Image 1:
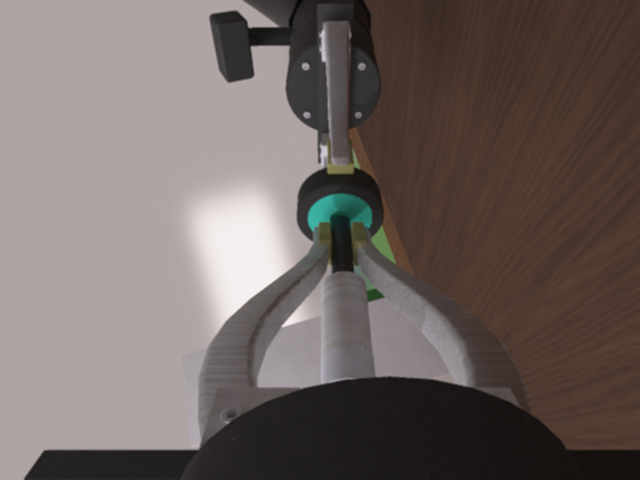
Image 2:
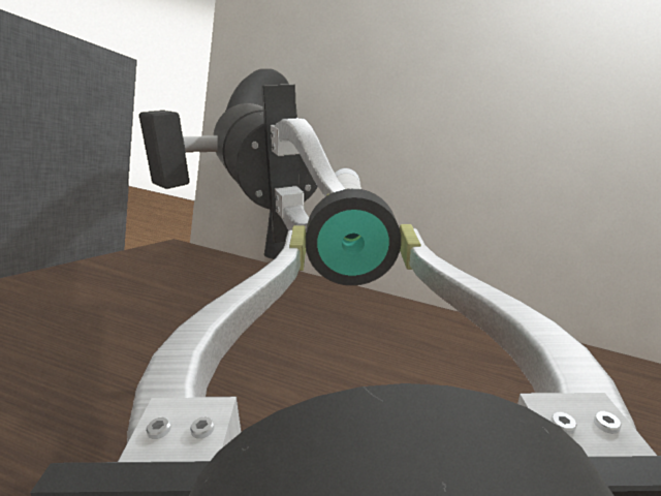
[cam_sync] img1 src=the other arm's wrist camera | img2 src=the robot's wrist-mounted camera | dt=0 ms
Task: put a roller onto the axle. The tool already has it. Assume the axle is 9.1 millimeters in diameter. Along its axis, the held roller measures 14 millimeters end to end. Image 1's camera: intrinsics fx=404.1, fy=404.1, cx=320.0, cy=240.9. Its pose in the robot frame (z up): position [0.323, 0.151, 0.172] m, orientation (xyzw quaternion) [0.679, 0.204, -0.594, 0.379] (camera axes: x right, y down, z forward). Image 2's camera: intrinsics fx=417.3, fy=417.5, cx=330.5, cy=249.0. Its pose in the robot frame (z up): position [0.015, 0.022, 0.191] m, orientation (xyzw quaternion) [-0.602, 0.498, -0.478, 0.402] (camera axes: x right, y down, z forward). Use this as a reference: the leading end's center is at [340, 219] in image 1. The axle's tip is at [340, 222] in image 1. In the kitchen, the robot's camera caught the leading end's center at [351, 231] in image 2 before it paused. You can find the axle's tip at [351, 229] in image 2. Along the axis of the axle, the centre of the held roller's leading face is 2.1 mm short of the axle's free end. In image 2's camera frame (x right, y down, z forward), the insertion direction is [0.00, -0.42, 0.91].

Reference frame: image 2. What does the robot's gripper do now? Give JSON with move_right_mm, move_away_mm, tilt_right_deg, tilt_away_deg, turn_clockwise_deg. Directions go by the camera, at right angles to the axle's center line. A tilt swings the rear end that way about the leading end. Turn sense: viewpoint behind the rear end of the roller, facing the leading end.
{"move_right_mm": 0.0, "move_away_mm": 0.0, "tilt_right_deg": 0, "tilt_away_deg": 0, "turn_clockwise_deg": 0}
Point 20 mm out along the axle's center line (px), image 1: [338, 194]
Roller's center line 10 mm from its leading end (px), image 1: [339, 205]
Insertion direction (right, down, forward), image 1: [0.00, 0.71, -0.70]
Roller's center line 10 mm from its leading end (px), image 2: [352, 240]
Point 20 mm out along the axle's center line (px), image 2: [353, 248]
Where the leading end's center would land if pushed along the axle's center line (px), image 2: [351, 229]
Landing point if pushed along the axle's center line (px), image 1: [340, 222]
